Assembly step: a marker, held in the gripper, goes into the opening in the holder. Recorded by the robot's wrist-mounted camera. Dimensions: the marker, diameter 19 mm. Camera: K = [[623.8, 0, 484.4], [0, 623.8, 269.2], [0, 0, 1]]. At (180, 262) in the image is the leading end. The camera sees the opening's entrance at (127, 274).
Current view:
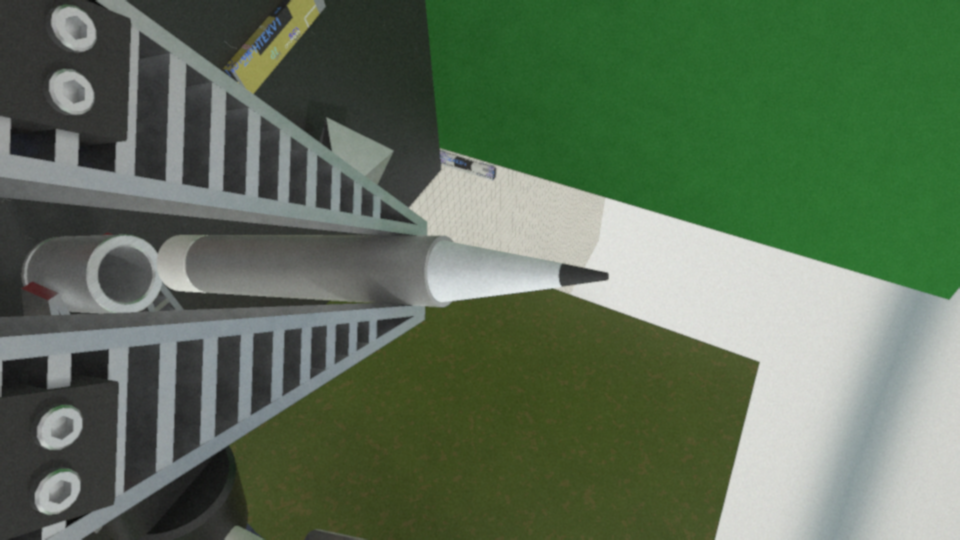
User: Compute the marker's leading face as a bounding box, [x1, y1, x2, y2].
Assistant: [157, 238, 201, 287]

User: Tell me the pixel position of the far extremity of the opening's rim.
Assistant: (153, 274)

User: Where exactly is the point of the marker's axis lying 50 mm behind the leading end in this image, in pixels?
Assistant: (290, 266)

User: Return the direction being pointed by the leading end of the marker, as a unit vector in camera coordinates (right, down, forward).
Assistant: [-0.89, -0.03, 0.45]

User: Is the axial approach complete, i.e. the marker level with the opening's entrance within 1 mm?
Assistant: No

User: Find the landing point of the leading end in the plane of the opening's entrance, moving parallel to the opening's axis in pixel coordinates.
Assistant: (139, 263)

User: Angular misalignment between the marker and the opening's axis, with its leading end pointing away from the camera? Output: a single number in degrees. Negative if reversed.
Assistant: 0

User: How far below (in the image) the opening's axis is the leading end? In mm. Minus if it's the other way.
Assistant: -4

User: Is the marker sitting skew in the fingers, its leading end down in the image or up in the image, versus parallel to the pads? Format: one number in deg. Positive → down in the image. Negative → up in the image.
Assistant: 0

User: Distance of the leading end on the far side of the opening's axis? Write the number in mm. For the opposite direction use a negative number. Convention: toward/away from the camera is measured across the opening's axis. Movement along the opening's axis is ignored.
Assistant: 4
